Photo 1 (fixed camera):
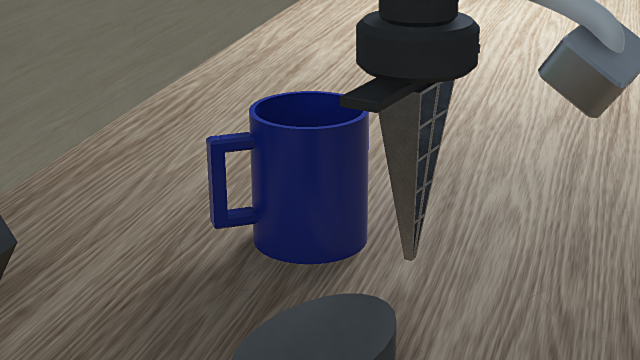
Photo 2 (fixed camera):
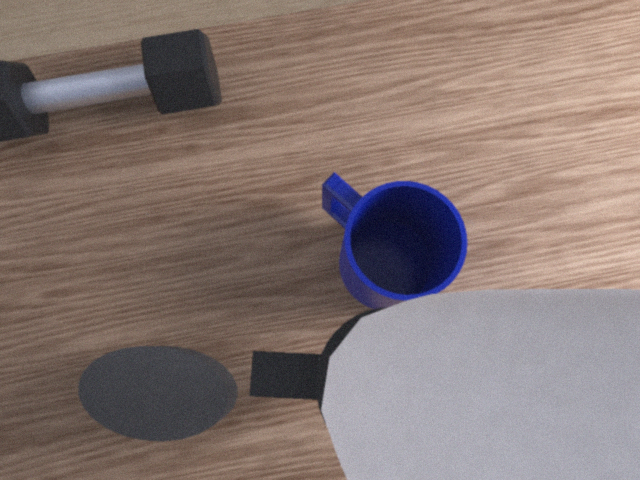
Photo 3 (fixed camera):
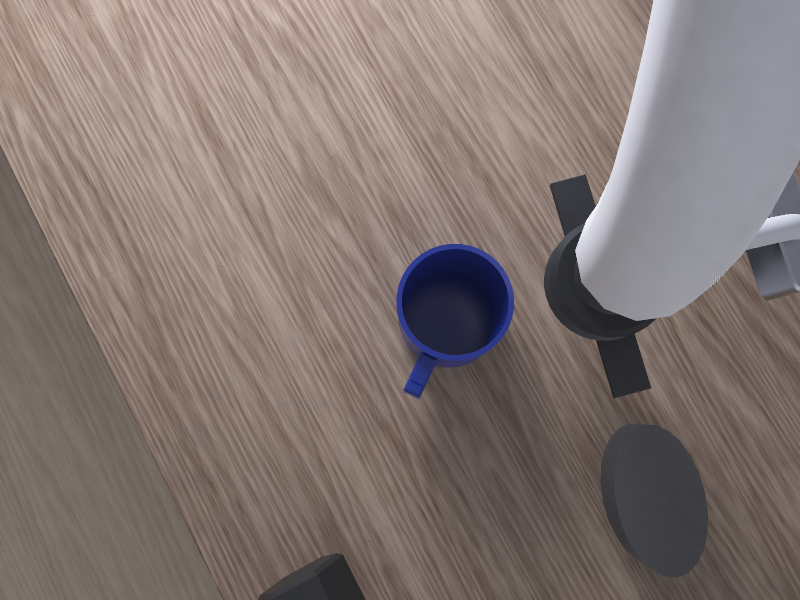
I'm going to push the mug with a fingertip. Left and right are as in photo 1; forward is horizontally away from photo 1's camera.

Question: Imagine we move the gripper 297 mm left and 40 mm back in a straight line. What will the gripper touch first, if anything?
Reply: The dumbbell
